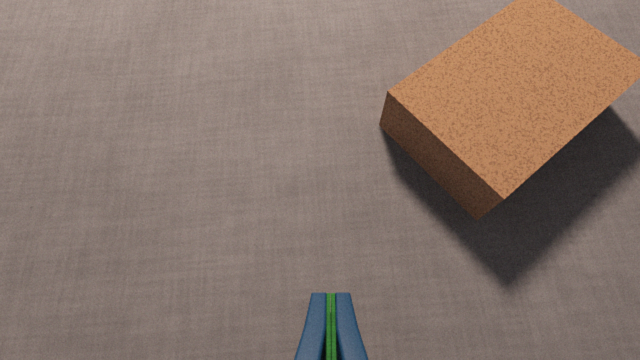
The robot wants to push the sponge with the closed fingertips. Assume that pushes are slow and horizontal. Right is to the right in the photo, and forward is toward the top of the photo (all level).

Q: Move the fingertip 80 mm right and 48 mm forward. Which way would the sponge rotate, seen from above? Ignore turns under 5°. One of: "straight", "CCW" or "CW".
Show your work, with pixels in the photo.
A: The push goes from (330, 307) to (508, 194).
In the photo, it goes mostly right.
The center of mass is at (506, 97). Projected to the push's height, it's at (502, 103).
The push's line passes below the center of mass.
Pushing right, below the center of mass, turns it counterclockwise.
Answer: CCW

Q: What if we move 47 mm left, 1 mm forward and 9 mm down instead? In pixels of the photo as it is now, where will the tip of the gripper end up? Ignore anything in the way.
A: (220, 307)

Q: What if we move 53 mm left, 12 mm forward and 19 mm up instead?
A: (185, 270)
